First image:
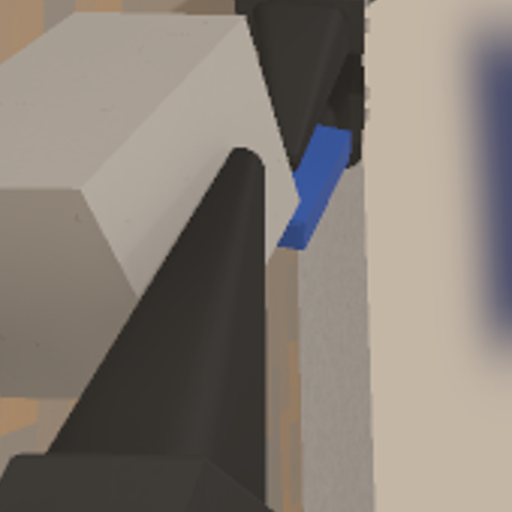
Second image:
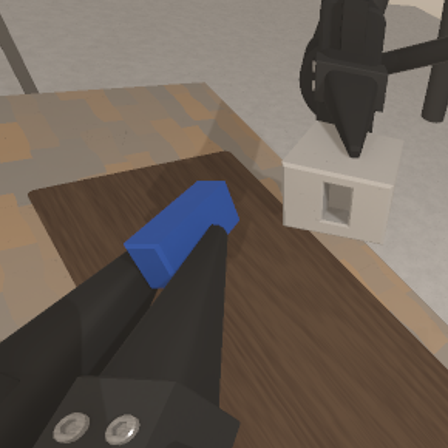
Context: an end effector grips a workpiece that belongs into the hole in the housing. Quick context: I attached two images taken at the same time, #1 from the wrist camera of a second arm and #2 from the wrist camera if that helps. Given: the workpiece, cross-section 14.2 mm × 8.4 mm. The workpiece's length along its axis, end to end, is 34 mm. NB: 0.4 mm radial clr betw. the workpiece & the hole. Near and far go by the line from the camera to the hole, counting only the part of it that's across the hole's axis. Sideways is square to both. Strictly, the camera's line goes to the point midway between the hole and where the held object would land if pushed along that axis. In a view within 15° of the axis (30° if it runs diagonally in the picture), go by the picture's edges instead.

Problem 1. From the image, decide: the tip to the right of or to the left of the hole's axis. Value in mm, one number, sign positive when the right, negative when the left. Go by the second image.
-30.0
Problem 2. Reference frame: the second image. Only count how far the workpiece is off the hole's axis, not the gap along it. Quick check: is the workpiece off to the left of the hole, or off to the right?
It's off to the left.
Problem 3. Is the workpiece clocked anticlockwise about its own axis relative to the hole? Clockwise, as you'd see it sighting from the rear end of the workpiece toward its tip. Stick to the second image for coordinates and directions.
yes
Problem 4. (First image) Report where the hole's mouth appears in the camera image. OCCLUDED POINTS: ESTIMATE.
[206, 111]
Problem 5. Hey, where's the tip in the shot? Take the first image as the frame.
[267, 232]
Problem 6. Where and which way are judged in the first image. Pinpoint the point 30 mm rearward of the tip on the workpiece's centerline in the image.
[316, 147]
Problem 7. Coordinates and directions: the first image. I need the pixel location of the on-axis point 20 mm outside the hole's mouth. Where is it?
[254, 54]
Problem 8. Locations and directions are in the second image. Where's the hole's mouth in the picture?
[335, 205]
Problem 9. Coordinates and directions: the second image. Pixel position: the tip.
[220, 199]
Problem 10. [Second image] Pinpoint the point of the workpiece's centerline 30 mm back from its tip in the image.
[163, 258]
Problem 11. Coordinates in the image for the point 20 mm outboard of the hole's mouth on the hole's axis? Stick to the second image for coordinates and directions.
[320, 239]
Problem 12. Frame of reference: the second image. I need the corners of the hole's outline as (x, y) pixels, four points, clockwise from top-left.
[323, 183], [351, 189], [347, 225], [321, 220]
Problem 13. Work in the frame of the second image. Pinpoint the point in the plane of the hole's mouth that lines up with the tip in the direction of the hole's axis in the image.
[231, 188]
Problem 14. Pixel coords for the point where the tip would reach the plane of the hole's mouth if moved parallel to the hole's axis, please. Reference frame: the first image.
[252, 259]
